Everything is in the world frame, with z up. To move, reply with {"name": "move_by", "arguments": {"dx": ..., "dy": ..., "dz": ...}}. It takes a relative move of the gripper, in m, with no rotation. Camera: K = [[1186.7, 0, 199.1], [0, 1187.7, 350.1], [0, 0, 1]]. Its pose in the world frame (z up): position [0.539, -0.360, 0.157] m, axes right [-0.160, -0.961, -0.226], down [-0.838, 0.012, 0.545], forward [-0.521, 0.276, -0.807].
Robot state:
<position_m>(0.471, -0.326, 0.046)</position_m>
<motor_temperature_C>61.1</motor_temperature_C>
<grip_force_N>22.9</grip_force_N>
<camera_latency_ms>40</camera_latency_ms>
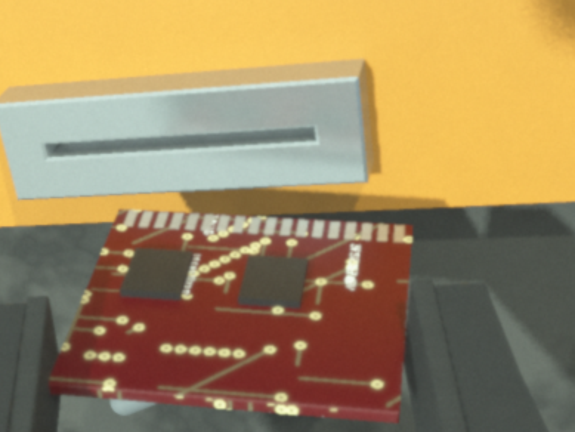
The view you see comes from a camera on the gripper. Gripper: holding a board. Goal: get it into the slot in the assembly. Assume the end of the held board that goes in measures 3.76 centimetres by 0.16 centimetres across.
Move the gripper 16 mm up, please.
{"name": "move_by", "arguments": {"dx": 0.000, "dy": 0.000, "dz": 0.016}}
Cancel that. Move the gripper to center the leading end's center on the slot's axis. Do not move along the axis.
{"name": "move_by", "arguments": {"dx": 0.007, "dy": 0.013, "dz": 0.000}}
